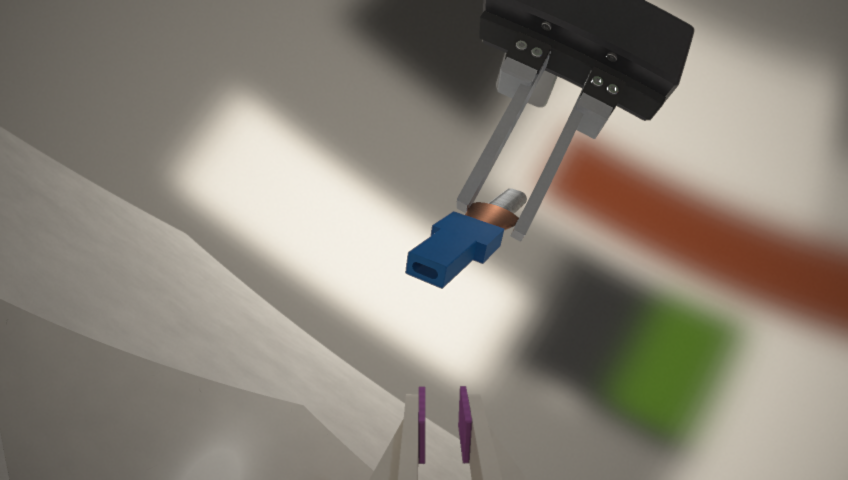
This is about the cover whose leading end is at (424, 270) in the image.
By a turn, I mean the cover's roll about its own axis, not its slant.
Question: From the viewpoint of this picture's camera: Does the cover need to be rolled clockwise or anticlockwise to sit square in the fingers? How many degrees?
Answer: Clockwise, 12.9°
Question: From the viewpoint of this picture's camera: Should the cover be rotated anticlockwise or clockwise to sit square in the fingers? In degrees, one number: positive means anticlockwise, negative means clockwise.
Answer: -12.9
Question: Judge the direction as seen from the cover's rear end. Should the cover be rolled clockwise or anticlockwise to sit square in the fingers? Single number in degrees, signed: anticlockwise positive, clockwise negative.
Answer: 12.9
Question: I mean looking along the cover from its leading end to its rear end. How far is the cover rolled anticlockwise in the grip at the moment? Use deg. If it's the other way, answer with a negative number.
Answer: 12.9
